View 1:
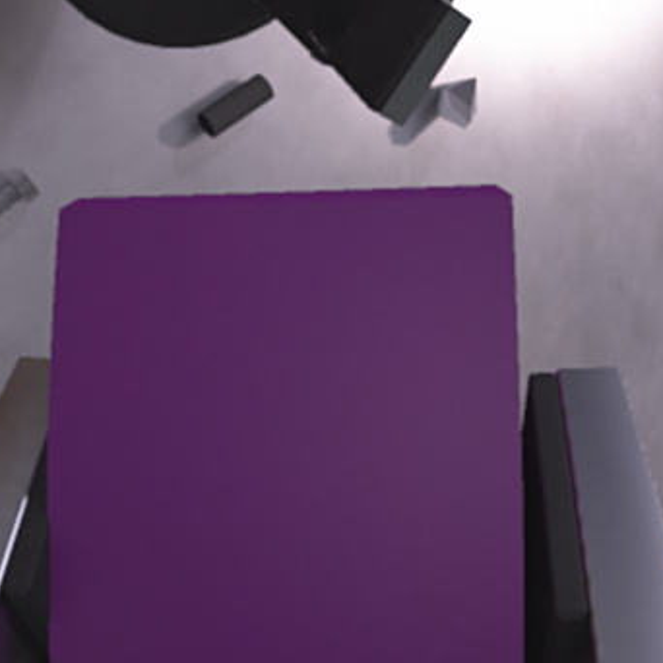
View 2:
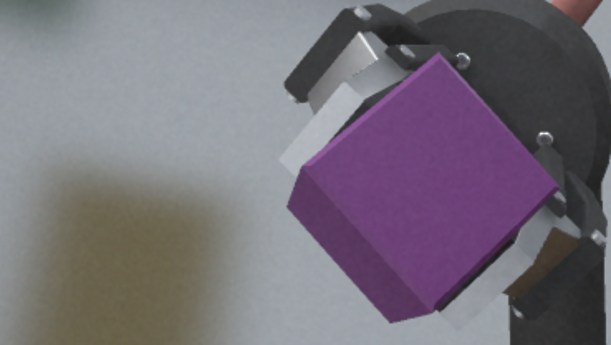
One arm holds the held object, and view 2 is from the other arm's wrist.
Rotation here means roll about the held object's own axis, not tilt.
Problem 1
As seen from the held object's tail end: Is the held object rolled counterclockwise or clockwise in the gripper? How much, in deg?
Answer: Counterclockwise, 4 deg
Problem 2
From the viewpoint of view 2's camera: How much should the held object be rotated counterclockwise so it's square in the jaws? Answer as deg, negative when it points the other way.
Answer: 4
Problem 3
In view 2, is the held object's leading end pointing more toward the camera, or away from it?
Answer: Toward
